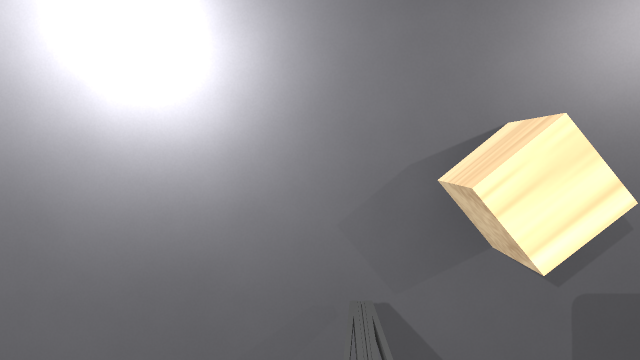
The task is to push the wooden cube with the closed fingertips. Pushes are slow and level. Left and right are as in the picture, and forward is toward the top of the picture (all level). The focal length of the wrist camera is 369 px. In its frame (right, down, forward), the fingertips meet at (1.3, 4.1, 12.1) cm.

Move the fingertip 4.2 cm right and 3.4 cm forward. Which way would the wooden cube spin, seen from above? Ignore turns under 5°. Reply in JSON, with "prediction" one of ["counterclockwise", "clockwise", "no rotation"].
{"prediction": "no rotation"}

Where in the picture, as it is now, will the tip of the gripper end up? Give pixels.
(493, 203)

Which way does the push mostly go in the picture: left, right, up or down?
right
